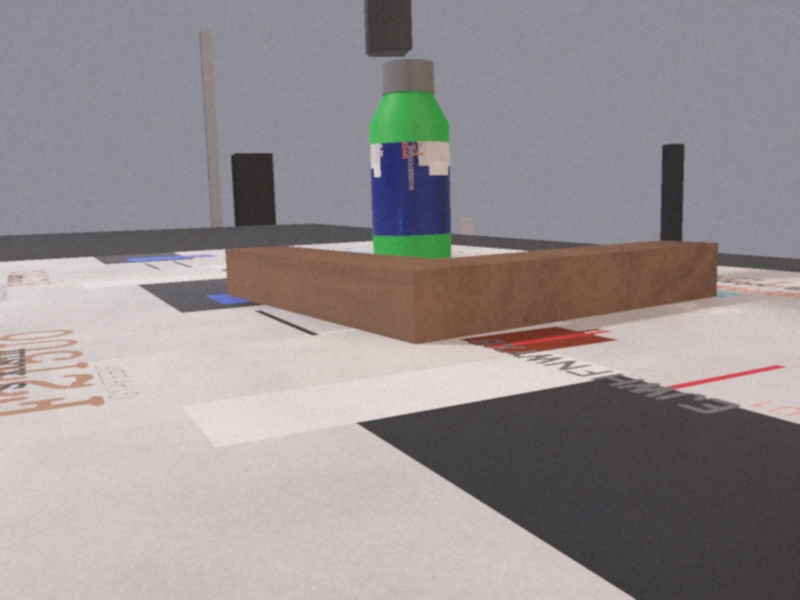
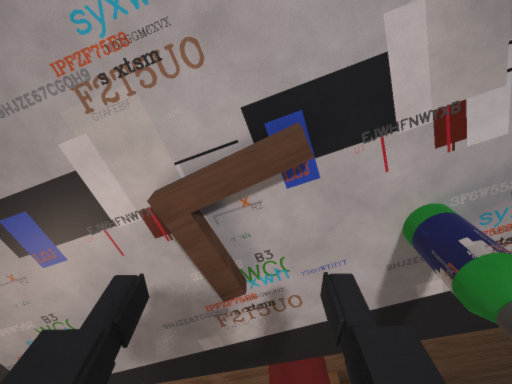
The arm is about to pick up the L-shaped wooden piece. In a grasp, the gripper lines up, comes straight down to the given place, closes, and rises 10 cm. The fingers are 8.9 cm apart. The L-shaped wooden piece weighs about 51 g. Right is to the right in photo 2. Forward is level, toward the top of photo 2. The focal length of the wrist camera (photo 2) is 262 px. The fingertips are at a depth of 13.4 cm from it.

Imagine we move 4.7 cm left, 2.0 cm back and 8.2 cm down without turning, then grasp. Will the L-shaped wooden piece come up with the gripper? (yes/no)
yes

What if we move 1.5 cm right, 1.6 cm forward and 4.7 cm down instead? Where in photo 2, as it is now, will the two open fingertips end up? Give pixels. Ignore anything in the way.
(192, 210) and (330, 209)

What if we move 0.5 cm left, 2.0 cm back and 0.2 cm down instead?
(145, 309) and (307, 308)

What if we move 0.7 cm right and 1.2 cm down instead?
(168, 268) and (329, 267)

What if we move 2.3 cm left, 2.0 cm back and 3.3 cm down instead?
(135, 269) and (271, 268)
